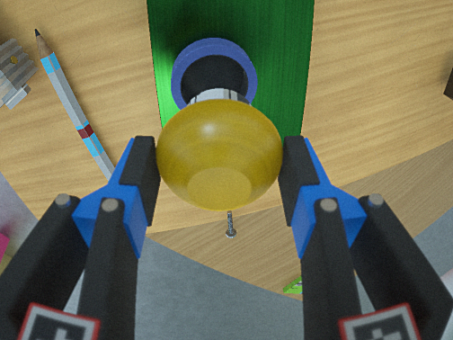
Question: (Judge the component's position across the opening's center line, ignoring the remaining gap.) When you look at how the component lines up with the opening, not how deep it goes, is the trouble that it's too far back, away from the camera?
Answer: Yes

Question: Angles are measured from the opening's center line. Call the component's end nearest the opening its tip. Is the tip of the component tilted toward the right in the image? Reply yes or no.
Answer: yes
